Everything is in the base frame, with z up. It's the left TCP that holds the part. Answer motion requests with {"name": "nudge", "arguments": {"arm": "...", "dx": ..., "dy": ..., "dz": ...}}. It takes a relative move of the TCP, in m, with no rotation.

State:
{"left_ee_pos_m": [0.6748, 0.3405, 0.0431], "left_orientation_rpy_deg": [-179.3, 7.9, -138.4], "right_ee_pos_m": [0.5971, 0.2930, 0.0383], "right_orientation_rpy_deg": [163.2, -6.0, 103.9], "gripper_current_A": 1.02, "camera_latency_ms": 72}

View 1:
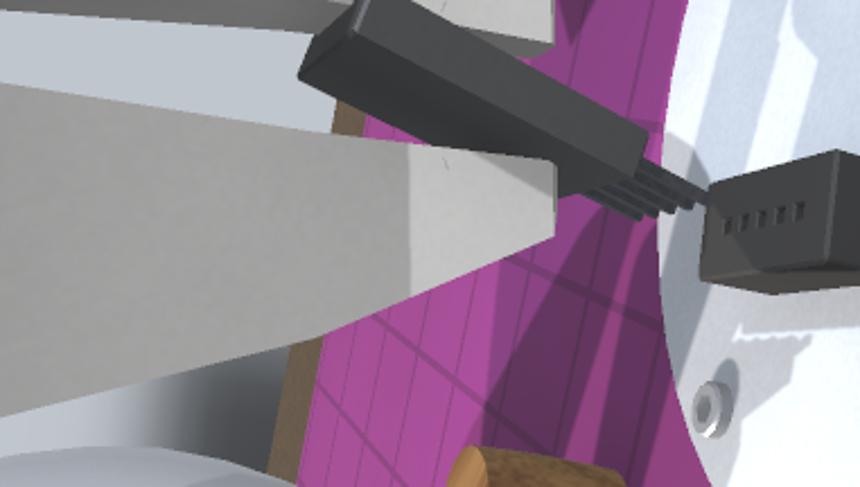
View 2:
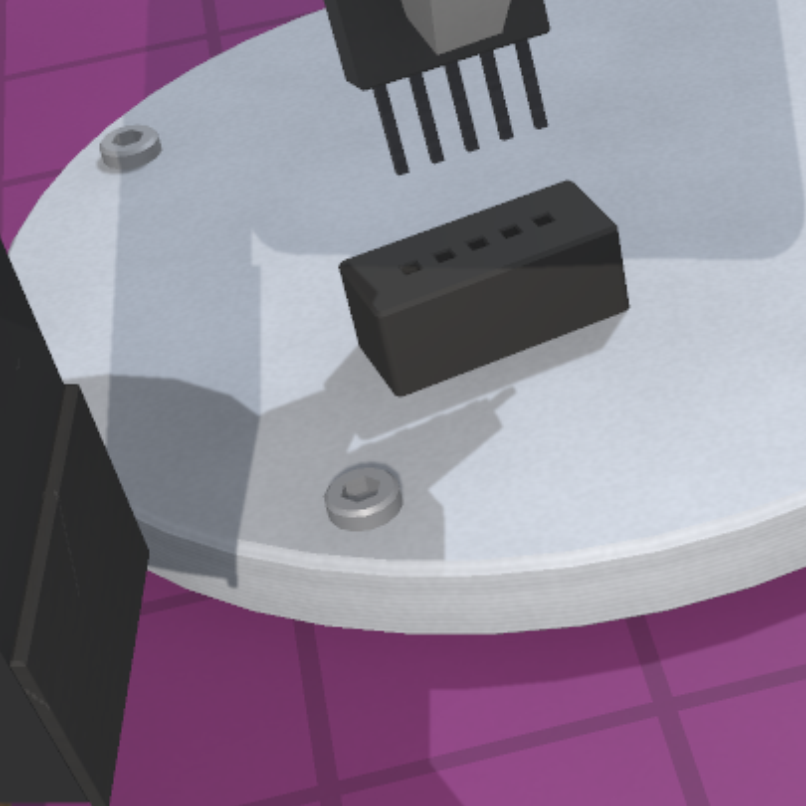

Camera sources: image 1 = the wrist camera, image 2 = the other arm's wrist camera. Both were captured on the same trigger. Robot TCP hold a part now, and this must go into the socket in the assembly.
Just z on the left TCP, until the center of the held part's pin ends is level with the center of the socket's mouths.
{"name": "nudge", "arguments": {"arm": "left", "dx": 0.0000, "dy": 0.0000, "dz": -0.0105}}
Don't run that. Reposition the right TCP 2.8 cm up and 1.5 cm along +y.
{"name": "nudge", "arguments": {"arm": "right", "dx": 0.0000, "dy": 0.0150, "dz": 0.0280}}
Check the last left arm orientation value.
[-179.3, 7.9, -138.4]
